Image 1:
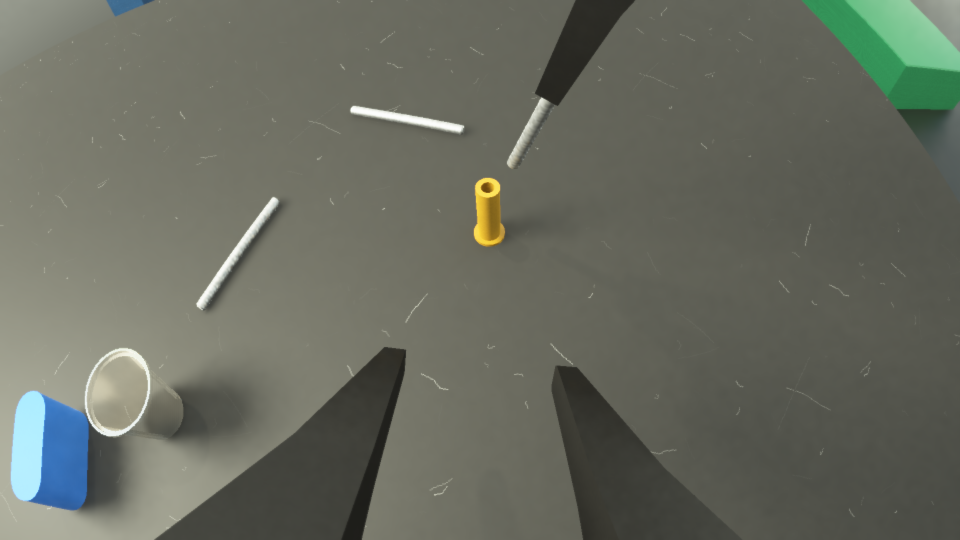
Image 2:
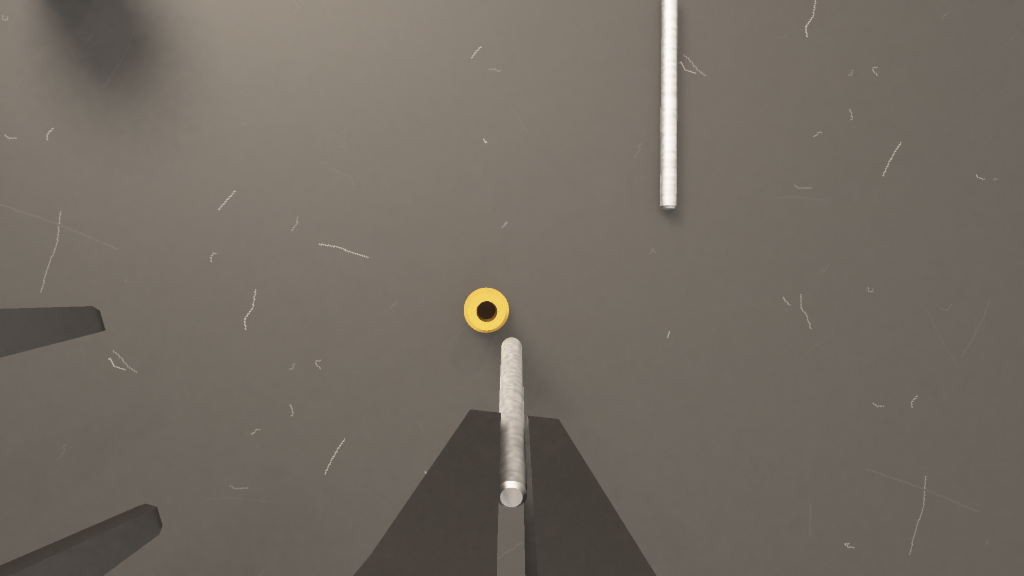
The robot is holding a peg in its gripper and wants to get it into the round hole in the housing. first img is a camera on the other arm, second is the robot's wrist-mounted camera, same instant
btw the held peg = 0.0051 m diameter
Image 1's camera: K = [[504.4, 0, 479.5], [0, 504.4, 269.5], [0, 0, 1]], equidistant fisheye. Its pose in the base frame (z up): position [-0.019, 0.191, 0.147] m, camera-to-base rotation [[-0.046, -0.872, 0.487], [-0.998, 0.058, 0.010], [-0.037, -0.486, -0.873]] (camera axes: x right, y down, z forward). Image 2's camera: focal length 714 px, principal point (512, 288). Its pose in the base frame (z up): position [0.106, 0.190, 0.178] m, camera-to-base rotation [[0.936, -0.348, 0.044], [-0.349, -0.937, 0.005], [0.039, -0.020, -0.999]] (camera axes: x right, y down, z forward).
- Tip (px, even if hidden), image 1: (512, 164)
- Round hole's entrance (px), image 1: (487, 187)
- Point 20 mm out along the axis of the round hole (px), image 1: (486, 153)
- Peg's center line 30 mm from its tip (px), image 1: (538, 117)
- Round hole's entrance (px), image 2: (486, 311)
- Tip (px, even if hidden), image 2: (511, 346)
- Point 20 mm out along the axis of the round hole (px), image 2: (487, 312)
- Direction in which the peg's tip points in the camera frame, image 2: [0.00, -0.28, 0.96]
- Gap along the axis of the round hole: 10 mm
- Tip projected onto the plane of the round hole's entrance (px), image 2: (510, 343)
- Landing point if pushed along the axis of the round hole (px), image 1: (512, 180)
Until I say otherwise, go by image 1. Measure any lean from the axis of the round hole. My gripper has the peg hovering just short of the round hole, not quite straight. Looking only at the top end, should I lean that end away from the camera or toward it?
Away from the camera.
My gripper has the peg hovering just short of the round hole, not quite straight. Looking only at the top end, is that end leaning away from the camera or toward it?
Toward the camera.
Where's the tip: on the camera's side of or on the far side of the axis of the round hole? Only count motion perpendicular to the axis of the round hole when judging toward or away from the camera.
Far side
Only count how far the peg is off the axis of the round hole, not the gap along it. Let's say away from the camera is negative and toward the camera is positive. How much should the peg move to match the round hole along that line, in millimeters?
+3 mm
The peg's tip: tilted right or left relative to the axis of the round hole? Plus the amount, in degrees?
Left, 16°
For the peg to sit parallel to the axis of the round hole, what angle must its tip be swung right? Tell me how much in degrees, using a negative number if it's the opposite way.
16
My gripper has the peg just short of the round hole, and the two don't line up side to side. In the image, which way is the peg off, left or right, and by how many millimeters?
Right, 10 mm
